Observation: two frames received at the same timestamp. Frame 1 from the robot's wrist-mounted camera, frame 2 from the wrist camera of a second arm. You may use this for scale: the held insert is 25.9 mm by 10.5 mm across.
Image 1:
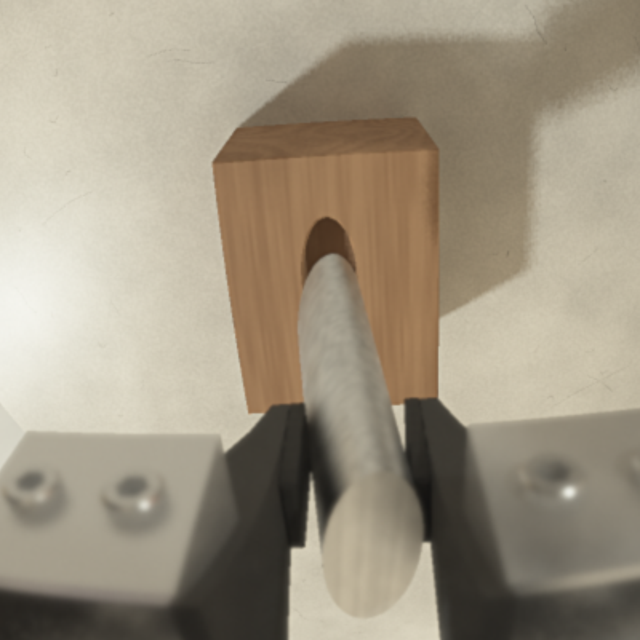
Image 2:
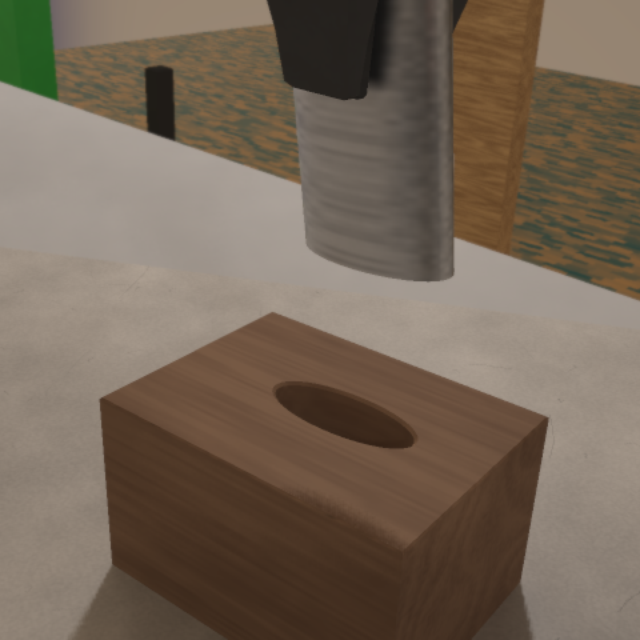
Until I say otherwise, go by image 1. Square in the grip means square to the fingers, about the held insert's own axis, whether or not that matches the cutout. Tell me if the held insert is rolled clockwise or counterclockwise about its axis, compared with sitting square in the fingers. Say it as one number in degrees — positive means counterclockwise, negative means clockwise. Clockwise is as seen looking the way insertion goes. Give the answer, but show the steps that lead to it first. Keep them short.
Across its tip, its midline runs from (297, 328) to (363, 326)
Square in the fingers, that would run from (298, 330) to (363, 323)
So it's rolled about 6° clockwise
Answer: -6
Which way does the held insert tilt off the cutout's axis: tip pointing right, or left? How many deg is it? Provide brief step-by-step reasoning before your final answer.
Tip at (330, 327)
30 mm back along its center line: (354, 460)
If it were straight, that would be at (332, 448)
The difference has a component of 21.5 px right
At about 8.37 px/mm, that's 21.5 / 8.37 = 2.6 mm
Its rear end leans asin(2.6 / 30) = 5° that way, so its tip points left
Answer: Left, 5°
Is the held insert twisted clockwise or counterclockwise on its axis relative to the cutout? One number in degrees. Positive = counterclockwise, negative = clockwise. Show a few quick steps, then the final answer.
Across its tip, its midline runs from (297, 328) to (363, 326)
Matched to the cutout, that would run from (298, 330) to (363, 323)
So it's rolled about 5° clockwise
Answer: -5
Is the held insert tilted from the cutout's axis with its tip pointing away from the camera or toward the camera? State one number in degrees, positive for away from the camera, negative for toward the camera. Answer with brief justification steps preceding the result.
If it were straight, the held insert would be seen about 29° from end-on
It's seen about 33° from end-on
Its rear end leans 33 - 29 = 4° away from the camera, so its tip points toward the camera
Answer: -4
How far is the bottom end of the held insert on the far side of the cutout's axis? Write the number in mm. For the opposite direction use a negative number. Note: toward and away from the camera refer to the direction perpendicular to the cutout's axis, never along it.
-4.4
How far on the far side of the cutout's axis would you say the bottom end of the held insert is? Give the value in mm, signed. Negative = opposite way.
-4.4
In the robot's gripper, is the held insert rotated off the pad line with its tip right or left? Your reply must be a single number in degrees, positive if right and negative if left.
-7
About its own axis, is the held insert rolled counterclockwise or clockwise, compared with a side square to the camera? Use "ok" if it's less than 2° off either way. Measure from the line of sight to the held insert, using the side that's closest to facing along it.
Clockwise
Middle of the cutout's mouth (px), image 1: (330, 279)
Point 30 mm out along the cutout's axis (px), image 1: (331, 357)
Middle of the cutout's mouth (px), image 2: (342, 412)
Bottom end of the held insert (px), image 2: (376, 256)
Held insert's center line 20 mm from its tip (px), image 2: (369, 118)
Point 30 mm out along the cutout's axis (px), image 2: (352, 235)
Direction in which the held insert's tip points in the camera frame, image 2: [0.08, 0.89, 0.46]
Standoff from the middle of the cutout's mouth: 28.1 mm
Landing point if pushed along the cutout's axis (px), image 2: (364, 423)
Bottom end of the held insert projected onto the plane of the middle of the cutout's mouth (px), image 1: (330, 259)
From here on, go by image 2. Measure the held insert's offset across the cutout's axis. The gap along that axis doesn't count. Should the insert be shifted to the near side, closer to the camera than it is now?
No
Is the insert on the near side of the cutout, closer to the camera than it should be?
Yes
